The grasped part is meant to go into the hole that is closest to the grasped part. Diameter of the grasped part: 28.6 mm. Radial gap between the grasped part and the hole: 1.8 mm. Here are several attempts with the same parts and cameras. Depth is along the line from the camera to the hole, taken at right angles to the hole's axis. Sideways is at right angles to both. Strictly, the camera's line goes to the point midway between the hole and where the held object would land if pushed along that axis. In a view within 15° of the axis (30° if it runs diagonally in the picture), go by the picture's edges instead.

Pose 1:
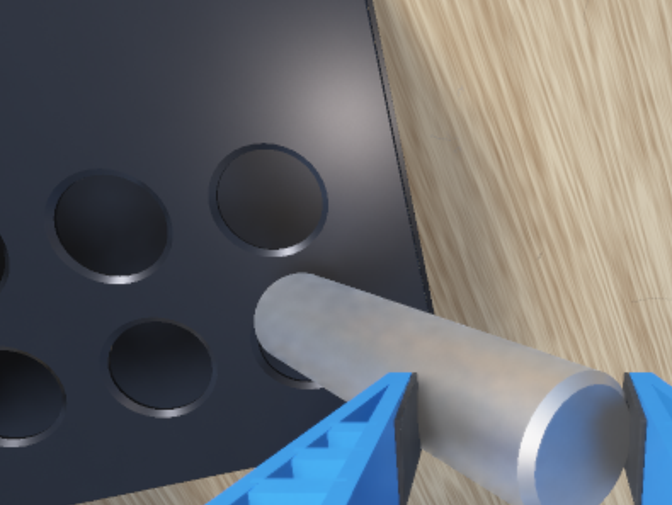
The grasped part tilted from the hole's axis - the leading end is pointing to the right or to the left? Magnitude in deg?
left, 26°
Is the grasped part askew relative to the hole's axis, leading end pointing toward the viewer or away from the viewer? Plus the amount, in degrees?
away, 20°
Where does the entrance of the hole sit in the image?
(306, 340)
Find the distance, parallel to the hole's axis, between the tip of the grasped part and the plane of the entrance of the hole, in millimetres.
10 mm

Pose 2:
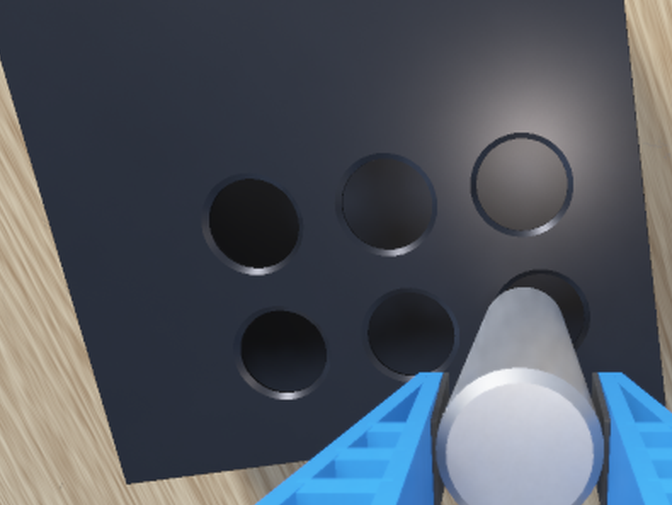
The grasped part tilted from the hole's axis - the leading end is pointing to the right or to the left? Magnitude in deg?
0°
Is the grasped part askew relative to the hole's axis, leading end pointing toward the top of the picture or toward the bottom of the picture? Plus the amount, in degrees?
down, 6°
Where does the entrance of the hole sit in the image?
(540, 317)
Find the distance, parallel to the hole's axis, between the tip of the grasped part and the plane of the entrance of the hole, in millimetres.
Hard to tell from nearly end-on: roughly 0 to 11 mm. A side view would help.

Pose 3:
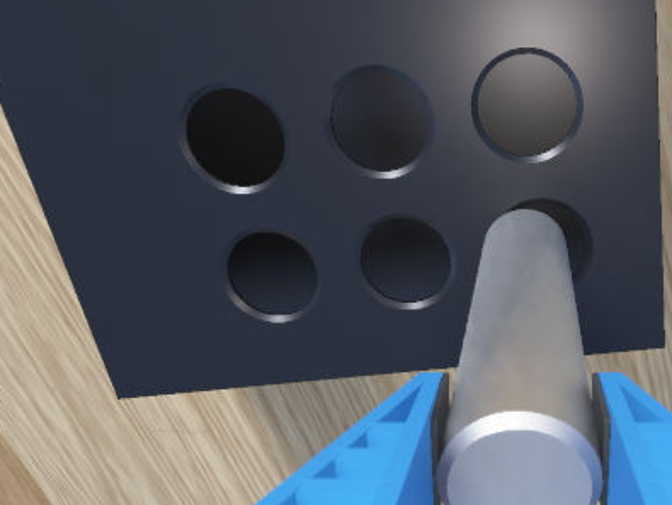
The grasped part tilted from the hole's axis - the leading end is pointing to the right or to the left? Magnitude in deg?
right, 1°
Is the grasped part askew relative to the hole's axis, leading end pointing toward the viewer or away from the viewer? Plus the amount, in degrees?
0°
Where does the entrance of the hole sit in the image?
(541, 249)
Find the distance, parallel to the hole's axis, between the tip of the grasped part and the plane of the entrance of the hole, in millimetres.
0 mm

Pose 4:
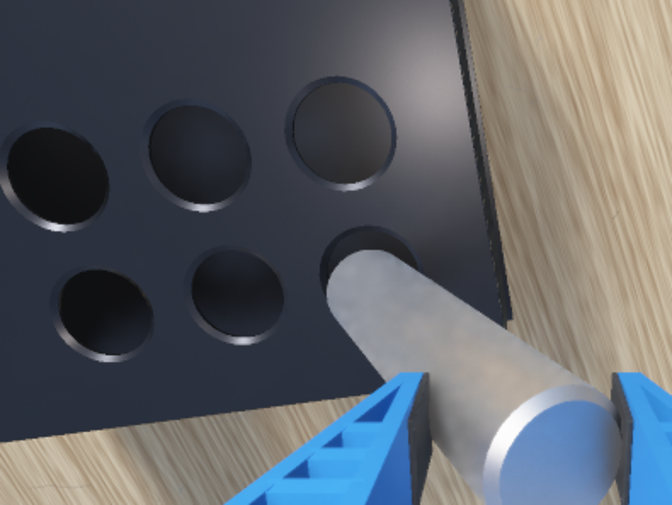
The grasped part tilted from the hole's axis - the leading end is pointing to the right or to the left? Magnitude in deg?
left, 28°
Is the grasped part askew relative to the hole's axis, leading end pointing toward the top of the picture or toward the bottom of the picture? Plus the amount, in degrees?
down, 1°
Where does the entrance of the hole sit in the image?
(372, 277)
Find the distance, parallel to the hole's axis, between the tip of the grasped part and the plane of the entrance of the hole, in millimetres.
6 mm

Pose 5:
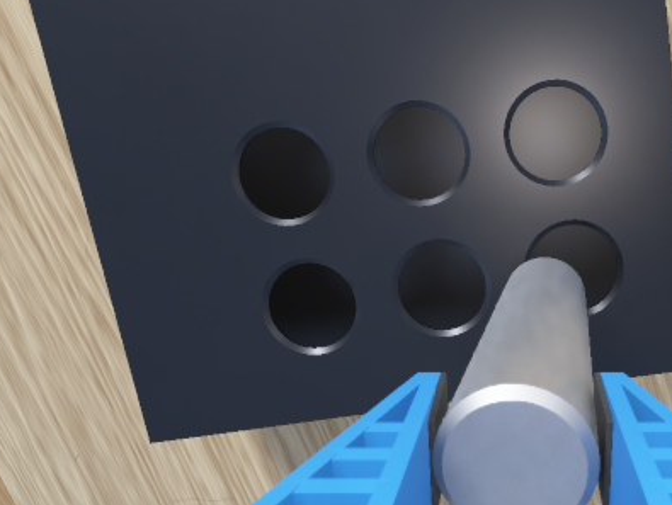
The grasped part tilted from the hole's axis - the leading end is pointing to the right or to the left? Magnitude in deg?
right, 4°
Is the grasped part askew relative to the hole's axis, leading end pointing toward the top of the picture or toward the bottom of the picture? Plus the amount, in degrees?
up, 1°
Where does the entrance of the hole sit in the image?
(573, 269)
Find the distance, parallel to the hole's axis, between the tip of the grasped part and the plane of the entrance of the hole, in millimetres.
Hard to tell from nearly end-on: roughly 0 to 11 mm. A side view would help.

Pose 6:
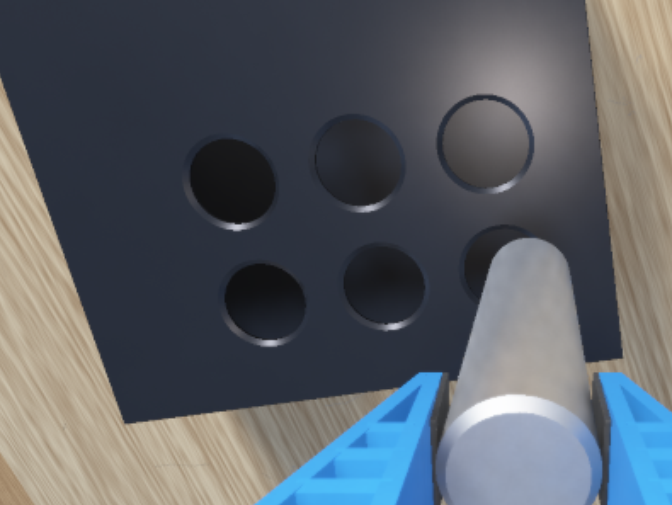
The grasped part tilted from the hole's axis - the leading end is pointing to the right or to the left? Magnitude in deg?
right, 2°
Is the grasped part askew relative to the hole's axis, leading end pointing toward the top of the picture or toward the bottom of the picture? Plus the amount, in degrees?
0°
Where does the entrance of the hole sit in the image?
(505, 270)
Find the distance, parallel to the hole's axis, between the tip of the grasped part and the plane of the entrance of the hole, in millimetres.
Hard to tell at this size: roughly 4 to 30 mm. A closer look would help.

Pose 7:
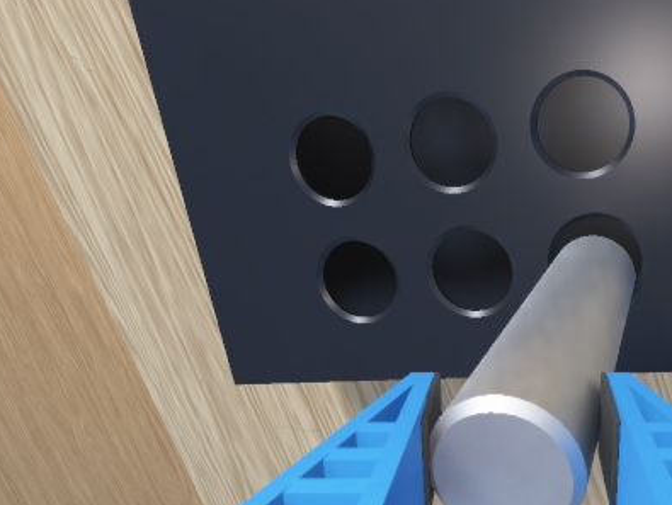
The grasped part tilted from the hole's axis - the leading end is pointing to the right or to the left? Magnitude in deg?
left, 1°
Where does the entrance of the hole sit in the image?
(596, 262)
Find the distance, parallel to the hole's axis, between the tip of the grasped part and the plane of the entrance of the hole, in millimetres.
8 mm

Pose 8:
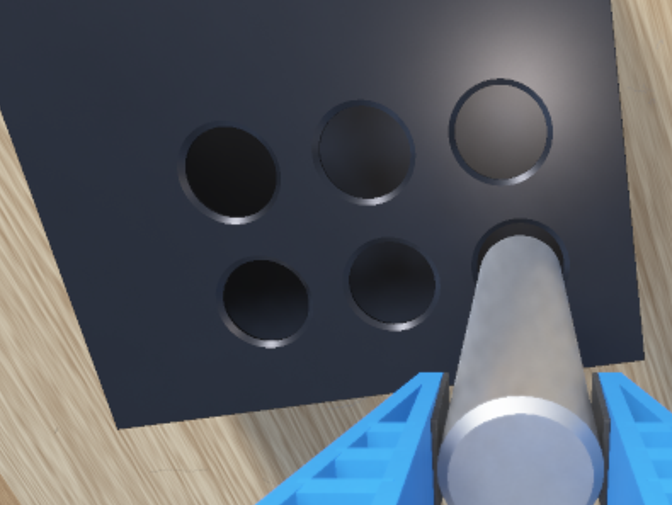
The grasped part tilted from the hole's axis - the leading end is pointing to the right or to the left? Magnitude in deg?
0°
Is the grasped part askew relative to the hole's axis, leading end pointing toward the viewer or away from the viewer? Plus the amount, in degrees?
0°
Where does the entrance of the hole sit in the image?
(520, 266)
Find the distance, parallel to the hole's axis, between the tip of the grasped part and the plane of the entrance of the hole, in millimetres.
9 mm
